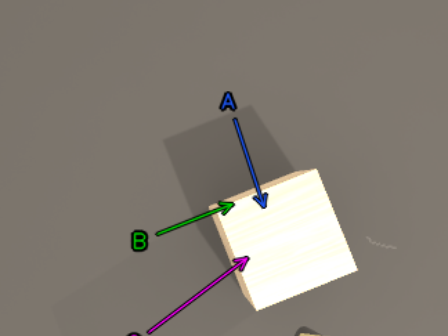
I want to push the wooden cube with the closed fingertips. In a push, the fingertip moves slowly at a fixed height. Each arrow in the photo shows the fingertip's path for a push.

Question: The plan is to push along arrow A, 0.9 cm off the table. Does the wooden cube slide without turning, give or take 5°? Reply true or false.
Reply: true
